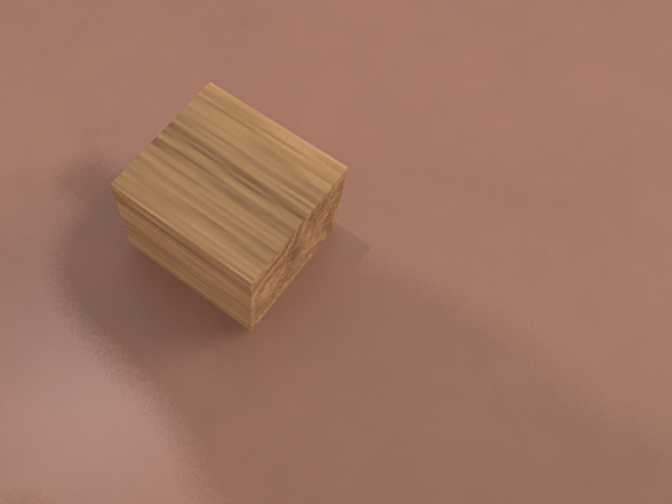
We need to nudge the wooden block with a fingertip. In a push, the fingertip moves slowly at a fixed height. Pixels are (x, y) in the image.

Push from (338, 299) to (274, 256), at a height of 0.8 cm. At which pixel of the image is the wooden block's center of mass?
(230, 208)

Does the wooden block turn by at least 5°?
No
